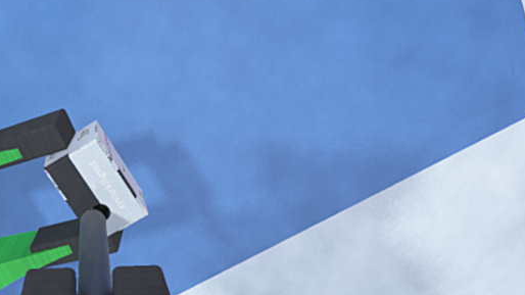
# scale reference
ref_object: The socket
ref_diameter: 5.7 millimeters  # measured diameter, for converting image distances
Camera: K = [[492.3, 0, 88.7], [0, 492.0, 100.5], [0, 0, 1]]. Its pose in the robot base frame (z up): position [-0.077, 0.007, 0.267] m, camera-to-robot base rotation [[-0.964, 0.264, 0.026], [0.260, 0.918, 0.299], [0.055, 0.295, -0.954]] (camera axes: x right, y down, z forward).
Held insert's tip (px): (92, 216)
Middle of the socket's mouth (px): (100, 212)
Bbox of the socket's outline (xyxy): [91, 204, 109, 221]
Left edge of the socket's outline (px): (91, 213)
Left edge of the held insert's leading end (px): (84, 217)
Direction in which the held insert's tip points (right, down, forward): [0.00, -0.07, 1.00]
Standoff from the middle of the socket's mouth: 2 mm
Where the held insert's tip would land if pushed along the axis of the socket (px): (92, 213)
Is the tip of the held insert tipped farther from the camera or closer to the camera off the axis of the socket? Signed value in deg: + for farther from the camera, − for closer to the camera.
11
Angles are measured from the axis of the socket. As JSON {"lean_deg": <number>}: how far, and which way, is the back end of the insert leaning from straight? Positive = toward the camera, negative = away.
{"lean_deg": 11}
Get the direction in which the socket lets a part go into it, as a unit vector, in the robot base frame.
[-0.02, 0.05, -1.00]
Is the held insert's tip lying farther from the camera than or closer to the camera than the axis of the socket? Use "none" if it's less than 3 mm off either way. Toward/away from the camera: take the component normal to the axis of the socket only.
none
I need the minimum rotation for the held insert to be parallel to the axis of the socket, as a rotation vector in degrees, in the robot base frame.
[-11, 2, 0]
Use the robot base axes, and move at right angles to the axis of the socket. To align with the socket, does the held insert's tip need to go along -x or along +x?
-x
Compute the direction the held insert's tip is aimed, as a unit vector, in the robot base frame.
[0.01, 0.23, -0.97]
